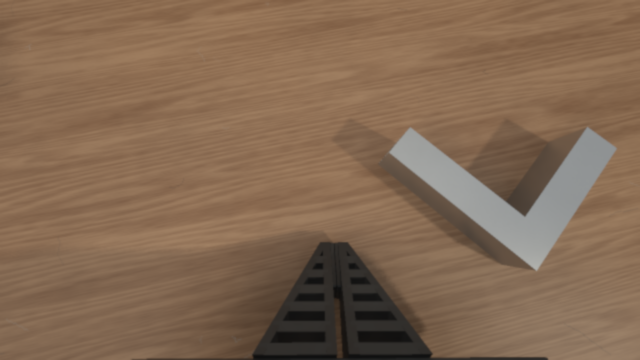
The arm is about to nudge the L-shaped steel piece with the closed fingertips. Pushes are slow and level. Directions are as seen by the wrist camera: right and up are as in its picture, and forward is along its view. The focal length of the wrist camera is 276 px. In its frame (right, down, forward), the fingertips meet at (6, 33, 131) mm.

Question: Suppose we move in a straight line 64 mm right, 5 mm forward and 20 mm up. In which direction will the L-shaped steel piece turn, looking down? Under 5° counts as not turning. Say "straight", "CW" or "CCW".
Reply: straight
